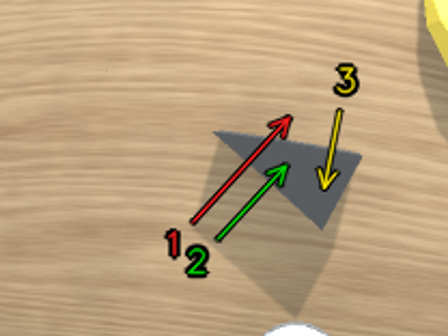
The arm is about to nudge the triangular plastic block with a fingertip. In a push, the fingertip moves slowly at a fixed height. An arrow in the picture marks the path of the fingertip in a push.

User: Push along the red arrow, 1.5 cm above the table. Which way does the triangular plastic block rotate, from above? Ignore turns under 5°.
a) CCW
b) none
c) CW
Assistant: c
